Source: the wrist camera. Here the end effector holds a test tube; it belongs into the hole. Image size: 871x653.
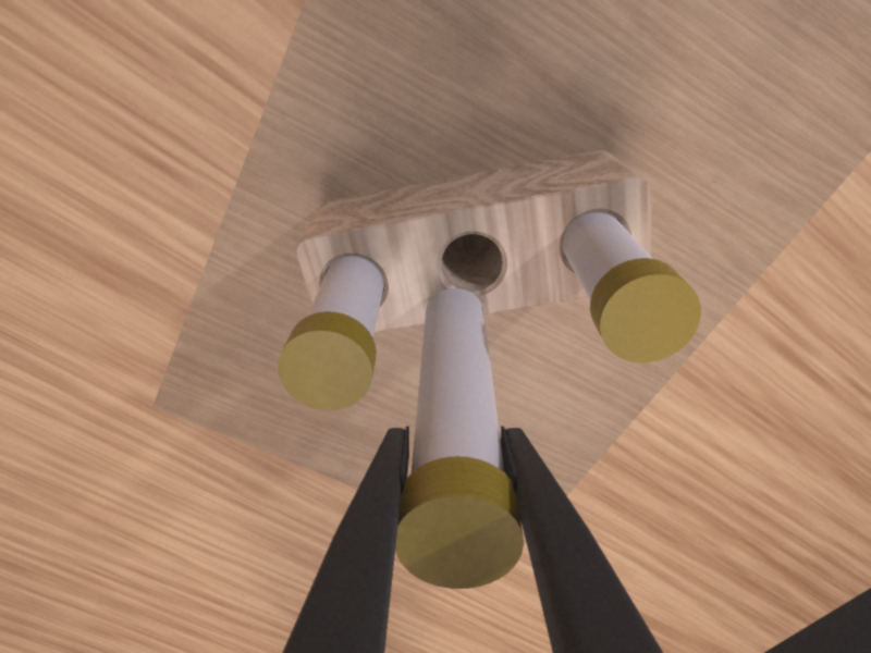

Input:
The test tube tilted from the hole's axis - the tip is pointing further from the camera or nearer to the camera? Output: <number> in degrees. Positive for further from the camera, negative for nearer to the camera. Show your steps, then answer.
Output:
Tip at [454, 314]
50 mm back along its center line: [455, 369]
If it were straight, that would be at [457, 371]
The difference has a component of 2.0 px nearer to the camera
At about 2.17 px/mm, that's 2.0 / 2.17 = 0.9 mm
Its rear end leans asin(0.9 / 50) = 1° that way, so its tip points further from the camera
Answer: +1
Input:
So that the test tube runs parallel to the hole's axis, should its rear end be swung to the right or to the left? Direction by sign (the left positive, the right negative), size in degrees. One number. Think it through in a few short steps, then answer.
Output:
Tip at [454, 314]
50 mm back along its center line: [455, 369]
If it were straight, that would be at [457, 371]
The difference has a component of 1.9 px to the left
At about 2.56 px/mm, that's 1.9 / 2.56 = 0.7 mm
Its rear end leans asin(0.7 / 50) = 1° that way, so its tip points to the right
Answer: -1
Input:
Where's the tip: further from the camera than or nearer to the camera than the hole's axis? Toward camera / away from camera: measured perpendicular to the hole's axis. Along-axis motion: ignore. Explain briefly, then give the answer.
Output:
Tip at [454, 314], hole at [472, 265]
Gap along the axis ≈ 5.3 mm
Pushed straight in, it lands at [454, 309]
Its miss has a component of 42.4 px further from the camera
Scale that way ≈ 1.95 px/mm
Offset = 42.4 / 1.95 = 21.7 mm
Answer: further
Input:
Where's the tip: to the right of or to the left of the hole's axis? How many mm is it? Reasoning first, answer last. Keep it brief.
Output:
Tip at [454, 314], hole at [472, 265]
Gap along the axis ≈ 5.3 mm
Pushed straight in, it lands at [454, 309]
Its miss has a component of 21.6 px to the left
Scale that way ≈ 2.14 px/mm
Offset = 21.6 / 2.14 = 10.1 mm
Answer: left, 10.1 mm
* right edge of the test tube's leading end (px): [481, 312]
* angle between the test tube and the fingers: 12 degrees
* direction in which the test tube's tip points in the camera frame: [0.02, -0.45, 0.89]
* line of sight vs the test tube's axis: 26 degrees
